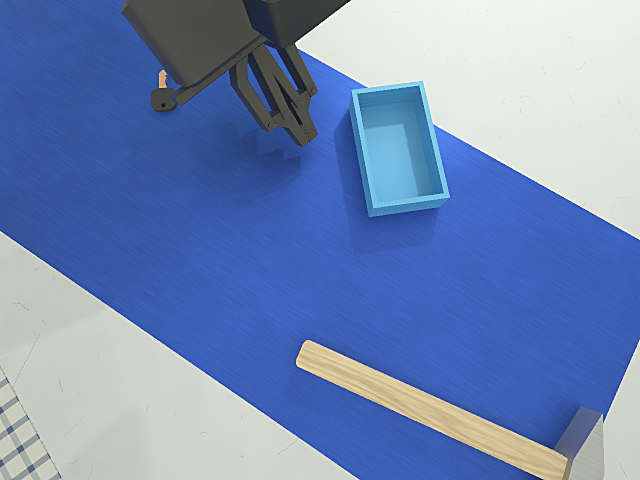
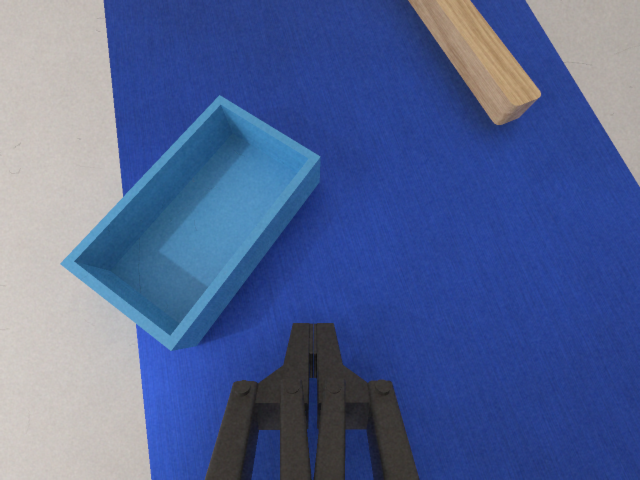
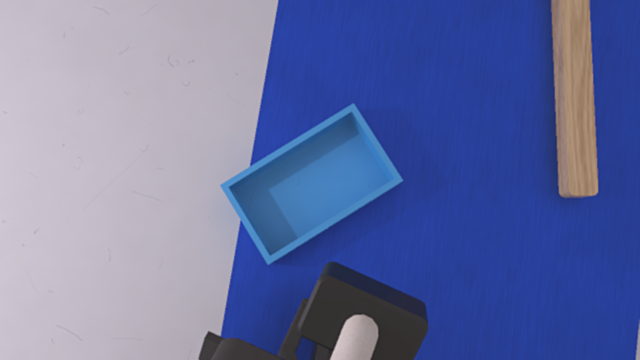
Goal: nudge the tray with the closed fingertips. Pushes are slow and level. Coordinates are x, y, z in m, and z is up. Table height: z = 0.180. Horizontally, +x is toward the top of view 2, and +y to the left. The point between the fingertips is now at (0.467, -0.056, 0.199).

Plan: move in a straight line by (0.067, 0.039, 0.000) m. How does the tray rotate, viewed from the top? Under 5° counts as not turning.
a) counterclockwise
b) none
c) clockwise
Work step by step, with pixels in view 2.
The push goes from (313, 335) to (232, 186).
In view 2, it goes mostly up.
The center of mass is at (210, 219). Projected to the push's height, it's at (203, 212).
The push's line passes right of the center of mass.
Pushing up, right of the center of mass, turns it counterclockwise.
Answer: a
